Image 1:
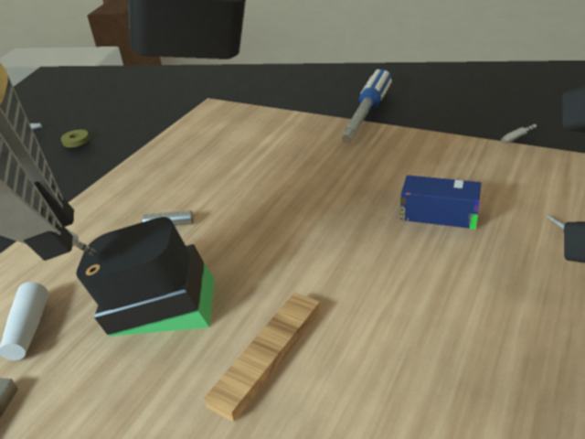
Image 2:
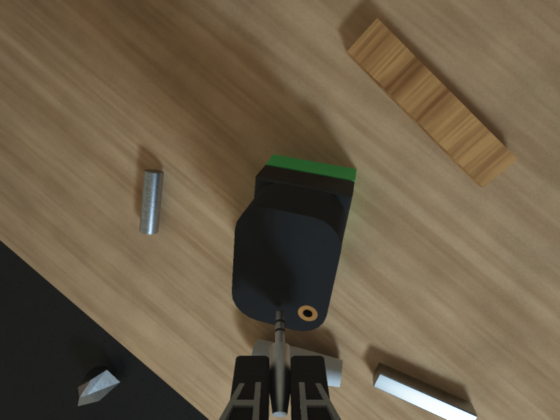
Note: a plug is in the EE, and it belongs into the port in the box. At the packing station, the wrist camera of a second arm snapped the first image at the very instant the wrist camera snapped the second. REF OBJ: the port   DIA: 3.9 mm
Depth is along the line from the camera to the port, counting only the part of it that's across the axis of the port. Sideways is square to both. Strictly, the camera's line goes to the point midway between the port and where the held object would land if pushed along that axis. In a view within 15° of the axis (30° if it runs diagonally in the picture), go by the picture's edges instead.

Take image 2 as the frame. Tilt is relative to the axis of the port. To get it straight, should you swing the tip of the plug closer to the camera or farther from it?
farther
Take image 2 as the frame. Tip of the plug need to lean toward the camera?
No
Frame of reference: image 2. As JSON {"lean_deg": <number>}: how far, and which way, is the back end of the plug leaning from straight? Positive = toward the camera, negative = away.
{"lean_deg": -13}
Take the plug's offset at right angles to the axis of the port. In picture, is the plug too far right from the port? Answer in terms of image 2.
No
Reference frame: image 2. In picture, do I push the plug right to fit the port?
Yes
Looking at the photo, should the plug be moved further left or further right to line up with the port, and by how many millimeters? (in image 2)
Further right, 10.3 mm
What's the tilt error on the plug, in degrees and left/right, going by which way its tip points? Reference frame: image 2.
16° left
